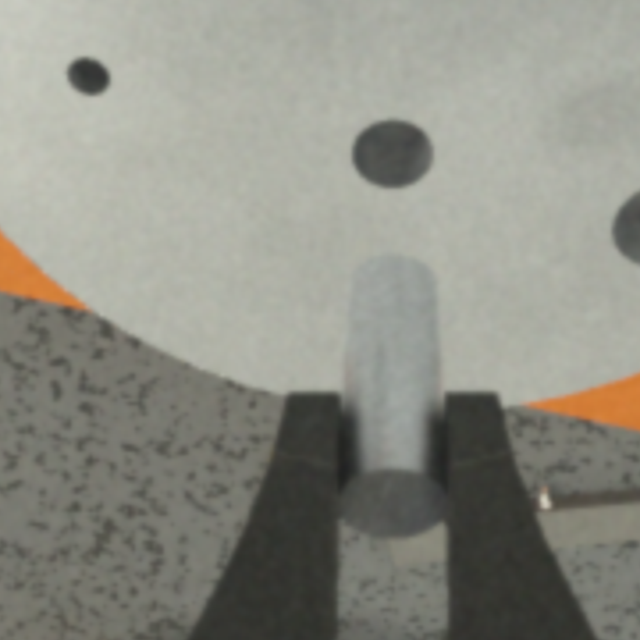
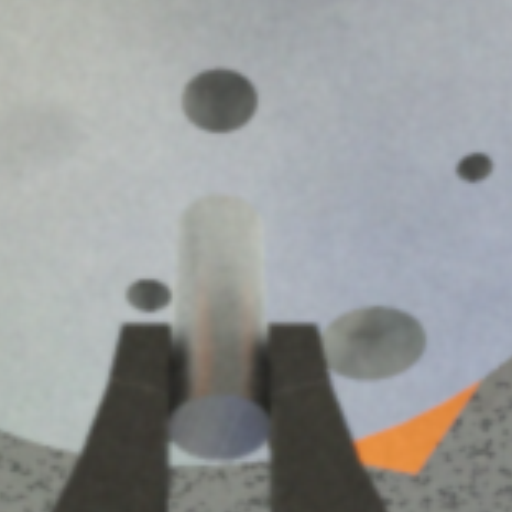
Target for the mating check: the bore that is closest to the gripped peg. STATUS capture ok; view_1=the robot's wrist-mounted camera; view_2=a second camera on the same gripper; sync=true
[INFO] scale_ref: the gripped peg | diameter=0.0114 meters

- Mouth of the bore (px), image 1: [392, 154]
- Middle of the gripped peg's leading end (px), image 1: [392, 290]
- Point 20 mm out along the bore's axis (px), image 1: [392, 243]
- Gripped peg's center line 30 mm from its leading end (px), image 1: [392, 476]
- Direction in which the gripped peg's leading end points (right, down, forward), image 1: [0.00, -0.69, 0.73]
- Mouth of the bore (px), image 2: [219, 101]
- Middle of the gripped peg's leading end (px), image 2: [219, 228]
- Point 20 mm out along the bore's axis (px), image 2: [219, 184]
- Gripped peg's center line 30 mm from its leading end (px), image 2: [219, 402]
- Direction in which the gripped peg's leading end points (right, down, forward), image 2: [0.00, -0.69, 0.73]
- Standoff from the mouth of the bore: 29.3 mm
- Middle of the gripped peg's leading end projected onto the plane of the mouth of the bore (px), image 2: [219, 101]
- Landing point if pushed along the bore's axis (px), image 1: [392, 154]
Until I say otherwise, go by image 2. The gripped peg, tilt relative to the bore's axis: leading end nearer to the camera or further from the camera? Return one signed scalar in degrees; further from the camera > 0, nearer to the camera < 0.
0
